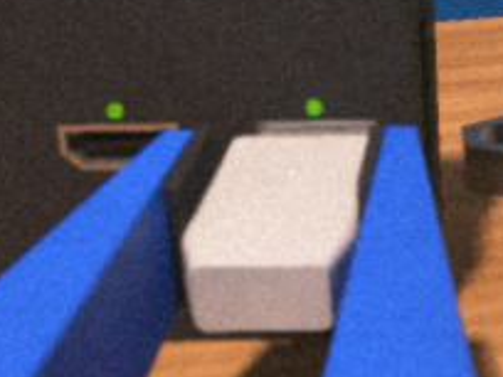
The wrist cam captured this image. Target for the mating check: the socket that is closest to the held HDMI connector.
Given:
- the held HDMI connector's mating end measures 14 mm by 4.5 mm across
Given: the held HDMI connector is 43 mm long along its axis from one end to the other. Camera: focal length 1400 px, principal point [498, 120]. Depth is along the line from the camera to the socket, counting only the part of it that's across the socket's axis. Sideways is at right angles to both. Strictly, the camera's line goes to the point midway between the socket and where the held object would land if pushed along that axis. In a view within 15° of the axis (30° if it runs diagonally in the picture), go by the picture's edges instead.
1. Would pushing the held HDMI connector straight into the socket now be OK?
Yes. It's lined up and straight, so push it straight in.
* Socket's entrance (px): [317, 143]
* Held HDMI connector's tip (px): [317, 144]
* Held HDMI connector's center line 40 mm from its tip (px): [266, 284]
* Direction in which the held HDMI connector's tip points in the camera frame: [0.01, -0.36, 0.93]
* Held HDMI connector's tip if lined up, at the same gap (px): [317, 144]
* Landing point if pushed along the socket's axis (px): [317, 143]
